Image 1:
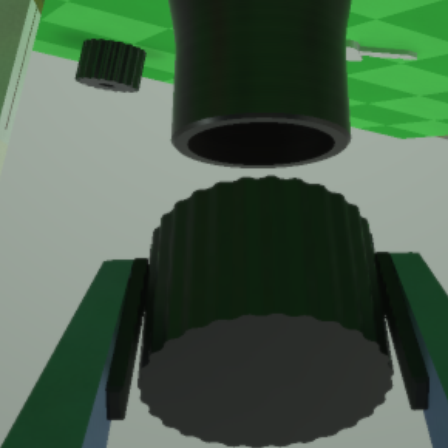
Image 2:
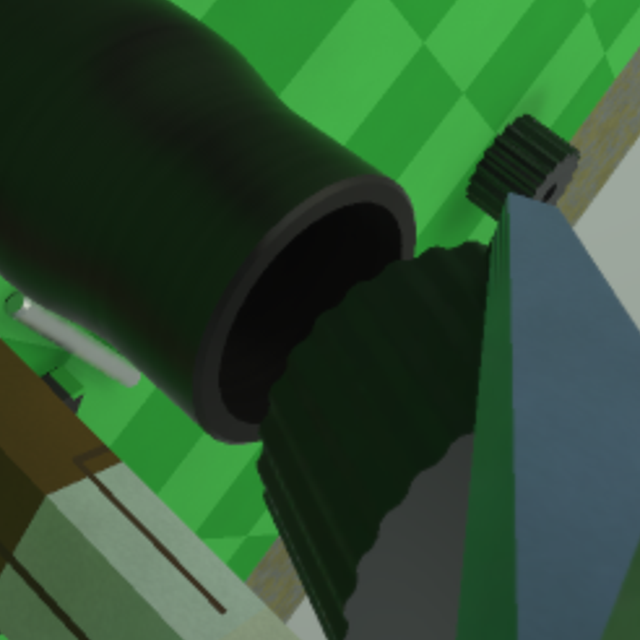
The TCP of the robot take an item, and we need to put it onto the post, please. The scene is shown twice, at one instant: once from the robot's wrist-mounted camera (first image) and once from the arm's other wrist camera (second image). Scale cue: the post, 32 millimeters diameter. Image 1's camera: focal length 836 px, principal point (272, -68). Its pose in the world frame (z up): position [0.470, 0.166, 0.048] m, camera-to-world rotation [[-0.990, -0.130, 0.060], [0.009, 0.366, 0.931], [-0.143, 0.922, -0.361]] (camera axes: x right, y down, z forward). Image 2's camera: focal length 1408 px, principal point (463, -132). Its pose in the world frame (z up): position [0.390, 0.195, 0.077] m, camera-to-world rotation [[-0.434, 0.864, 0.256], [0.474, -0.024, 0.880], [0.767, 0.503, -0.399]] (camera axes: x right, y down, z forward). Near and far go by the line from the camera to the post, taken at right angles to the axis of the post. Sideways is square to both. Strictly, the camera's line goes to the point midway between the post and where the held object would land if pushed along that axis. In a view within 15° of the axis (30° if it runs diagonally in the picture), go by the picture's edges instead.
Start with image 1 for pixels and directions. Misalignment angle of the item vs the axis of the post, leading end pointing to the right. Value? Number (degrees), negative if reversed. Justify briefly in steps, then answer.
Leading end at (262, 249)
20 mm back along its center line: (265, 367)
If it were straight, that would be at (262, 384)
The difference has a component of 2.9 px to the right
At about 6.61 px/mm, that's 2.9 / 6.61 = 0.4 mm
Its rear end leans asin(0.4 / 20) = 1° that way, so its leading end points to the left
Answer: -1

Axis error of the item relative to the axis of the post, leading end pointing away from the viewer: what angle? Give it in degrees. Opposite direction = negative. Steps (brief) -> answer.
If it were straight, the item would be seen about 80° from end-on
It's seen about 55° from end-on
Its rear end leans 80 - 55 = 25° toward the viewer, so its leading end points away from the viewer
Answer: 25

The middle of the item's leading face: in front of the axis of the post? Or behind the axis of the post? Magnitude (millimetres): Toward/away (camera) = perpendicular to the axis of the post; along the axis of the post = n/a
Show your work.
Image 1: leading end at (262, 249), post at (261, 145)
Image 2: leading end at (436, 407), post at (316, 312)
Let g be the gap along the axis, d the offset away from image 1's camera, and s the offset to the right in image 1
s ≈ 0.0 mm
In image 1 it looks 16.8 mm out along the axis: 0.96 g + 0.28 d = 16.8
In image 2 it looks -0.1 mm across the axis (down is positive): -0.55 d - 0.83 s = -0.1
Solving: g = 17.4 mm, d = 0.2 mm
Answer: Behind, 0.2 mm
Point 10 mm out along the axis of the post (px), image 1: (261, 203)
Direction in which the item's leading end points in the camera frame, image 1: [-0.04, -0.56, 0.83]
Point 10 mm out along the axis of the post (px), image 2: (382, 365)
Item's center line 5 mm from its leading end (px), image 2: (457, 439)
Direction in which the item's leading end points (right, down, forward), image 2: [-0.42, -0.28, 0.86]
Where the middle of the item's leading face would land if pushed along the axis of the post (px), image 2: (316, 312)
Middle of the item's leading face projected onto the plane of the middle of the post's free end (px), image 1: (261, 145)
